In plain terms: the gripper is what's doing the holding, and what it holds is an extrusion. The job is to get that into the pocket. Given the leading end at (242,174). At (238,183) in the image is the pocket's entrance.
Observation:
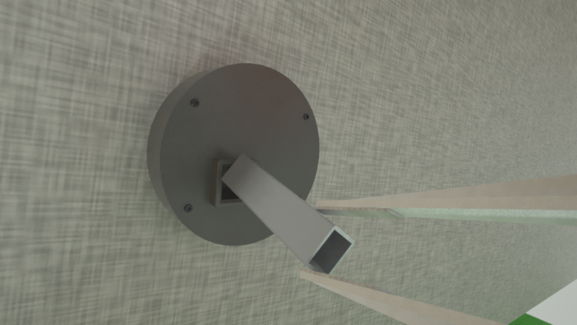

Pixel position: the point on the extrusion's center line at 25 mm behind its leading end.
(263,192)
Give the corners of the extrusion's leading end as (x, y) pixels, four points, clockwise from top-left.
(242,152), (262,169), (242,194), (220,179)
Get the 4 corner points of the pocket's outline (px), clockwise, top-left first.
(225,167), (254,167), (251,198), (222,200)
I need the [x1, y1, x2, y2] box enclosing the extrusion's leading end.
[220, 152, 262, 194]
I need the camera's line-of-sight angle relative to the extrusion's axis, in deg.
37
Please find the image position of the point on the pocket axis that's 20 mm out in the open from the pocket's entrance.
(256,190)
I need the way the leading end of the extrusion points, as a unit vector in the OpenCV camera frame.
[-0.55, -0.37, 0.75]
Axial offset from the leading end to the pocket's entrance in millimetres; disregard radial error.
4 mm
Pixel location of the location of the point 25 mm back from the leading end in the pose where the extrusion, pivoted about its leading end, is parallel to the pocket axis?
(265,182)
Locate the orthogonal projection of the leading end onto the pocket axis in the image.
(242,184)
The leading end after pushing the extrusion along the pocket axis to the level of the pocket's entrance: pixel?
(238,173)
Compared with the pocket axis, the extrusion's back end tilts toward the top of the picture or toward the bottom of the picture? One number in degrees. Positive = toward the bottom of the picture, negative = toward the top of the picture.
13
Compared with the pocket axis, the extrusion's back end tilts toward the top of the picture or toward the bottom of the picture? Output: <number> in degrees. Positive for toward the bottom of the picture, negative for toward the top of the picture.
13
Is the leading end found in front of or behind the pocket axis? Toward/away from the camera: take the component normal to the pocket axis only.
In front
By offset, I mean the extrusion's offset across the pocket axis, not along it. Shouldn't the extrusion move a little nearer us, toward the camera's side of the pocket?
No
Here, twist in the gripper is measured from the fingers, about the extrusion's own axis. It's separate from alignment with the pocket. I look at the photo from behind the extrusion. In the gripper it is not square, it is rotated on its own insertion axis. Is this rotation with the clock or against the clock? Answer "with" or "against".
with
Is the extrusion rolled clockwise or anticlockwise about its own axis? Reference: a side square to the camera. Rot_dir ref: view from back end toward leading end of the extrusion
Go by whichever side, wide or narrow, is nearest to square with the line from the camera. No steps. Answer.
Anticlockwise
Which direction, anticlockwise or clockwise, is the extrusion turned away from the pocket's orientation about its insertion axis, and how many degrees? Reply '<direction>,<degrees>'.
clockwise,33
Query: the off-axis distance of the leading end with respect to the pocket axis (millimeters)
7
